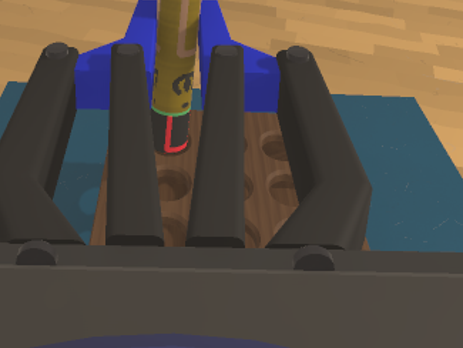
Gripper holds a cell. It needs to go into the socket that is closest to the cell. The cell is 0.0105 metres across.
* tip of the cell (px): [167, 142]
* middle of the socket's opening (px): [167, 182]
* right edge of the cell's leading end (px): [185, 144]
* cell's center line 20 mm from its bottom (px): [173, 73]
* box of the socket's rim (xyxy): [146, 166, 188, 198]
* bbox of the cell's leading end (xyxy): [148, 132, 185, 154]
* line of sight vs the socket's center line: 46°
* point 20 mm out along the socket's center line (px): [169, 120]
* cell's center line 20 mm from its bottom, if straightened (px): [168, 79]
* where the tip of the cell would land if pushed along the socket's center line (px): [166, 175]
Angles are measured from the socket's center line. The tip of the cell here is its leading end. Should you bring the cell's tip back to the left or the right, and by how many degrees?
The right, 3°
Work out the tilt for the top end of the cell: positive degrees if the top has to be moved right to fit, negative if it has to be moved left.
-3°
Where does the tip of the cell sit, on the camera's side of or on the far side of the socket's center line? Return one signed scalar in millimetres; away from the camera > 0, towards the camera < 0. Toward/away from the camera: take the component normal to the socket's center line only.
2.4
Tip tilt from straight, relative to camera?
8° toward the camera.
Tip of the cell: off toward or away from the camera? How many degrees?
Toward, 8°
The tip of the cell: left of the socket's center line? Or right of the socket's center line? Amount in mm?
0.4 mm left
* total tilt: 9°
